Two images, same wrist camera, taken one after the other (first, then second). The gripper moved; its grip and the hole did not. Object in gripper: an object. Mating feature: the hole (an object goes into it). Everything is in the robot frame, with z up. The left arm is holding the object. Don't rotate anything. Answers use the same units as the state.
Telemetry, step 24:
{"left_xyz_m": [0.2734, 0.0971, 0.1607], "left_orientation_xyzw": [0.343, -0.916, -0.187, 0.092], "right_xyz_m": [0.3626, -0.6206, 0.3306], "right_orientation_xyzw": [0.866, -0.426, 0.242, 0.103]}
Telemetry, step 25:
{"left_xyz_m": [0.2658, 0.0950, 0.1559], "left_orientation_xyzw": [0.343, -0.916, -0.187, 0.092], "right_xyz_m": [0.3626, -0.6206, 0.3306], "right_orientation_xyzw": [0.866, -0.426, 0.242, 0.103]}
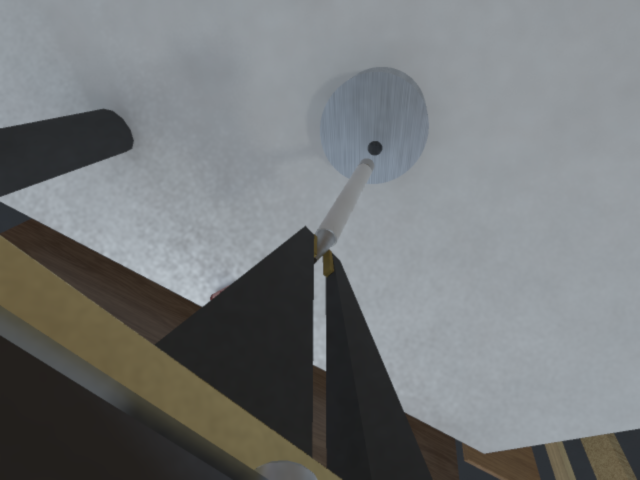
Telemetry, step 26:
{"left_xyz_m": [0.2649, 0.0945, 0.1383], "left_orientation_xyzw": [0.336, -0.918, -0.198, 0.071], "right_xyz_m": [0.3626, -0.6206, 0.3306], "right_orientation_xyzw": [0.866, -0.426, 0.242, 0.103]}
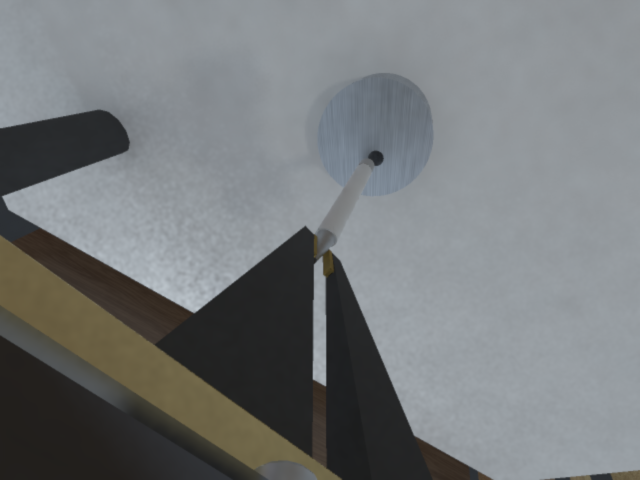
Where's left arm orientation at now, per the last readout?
[0.336, -0.918, -0.198, 0.071]
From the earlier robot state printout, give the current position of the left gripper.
[0.2649, 0.0945, 0.1383]
